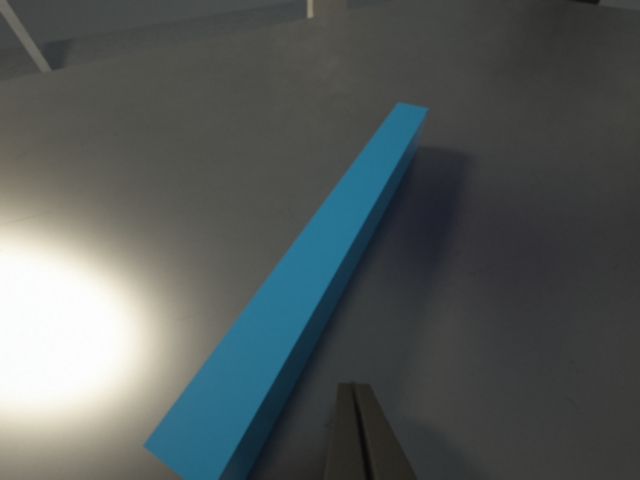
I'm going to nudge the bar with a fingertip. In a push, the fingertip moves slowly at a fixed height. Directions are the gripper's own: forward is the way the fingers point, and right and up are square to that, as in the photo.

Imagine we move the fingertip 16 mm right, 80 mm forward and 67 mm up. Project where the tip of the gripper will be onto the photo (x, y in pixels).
(371, 189)

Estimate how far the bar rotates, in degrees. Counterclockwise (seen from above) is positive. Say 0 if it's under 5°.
0

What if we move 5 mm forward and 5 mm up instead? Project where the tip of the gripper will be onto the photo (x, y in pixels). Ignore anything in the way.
(351, 371)

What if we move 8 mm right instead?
(377, 394)

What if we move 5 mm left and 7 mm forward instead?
(336, 378)

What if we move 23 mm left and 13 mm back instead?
(277, 424)
